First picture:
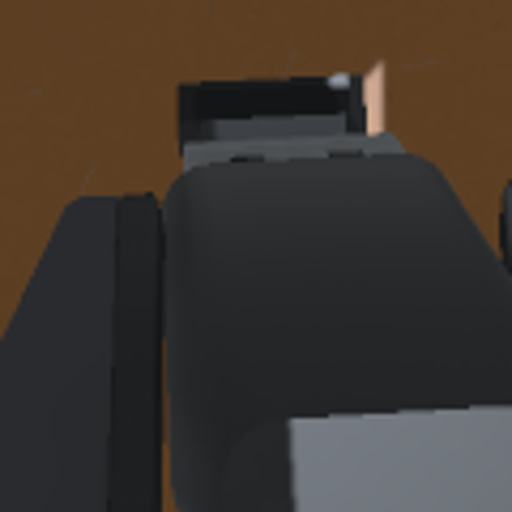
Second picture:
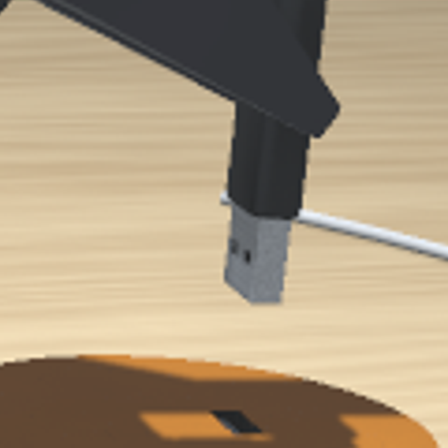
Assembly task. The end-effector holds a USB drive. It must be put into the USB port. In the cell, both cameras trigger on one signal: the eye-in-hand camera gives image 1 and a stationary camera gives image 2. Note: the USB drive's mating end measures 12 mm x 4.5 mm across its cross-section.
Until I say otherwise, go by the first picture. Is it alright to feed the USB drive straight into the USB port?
Yes. It's lined up and straight, so slide it straight in.
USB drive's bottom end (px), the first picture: [290, 177]
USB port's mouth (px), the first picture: [272, 116]
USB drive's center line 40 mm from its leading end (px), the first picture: [364, 404]
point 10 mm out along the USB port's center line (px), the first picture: [281, 147]
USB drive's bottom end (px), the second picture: [251, 293]
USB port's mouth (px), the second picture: [236, 422]
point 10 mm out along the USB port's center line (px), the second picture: [245, 352]
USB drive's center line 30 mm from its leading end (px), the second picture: [278, 75]
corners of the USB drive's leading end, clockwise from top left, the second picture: [222, 281], [253, 282], [281, 305], [250, 304]
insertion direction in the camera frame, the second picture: [-0.07, 0.94, 0.34]
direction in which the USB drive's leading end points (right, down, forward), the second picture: [-0.07, 0.94, 0.34]
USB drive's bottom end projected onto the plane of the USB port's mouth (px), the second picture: [236, 422]
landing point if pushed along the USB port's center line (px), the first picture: [271, 116]
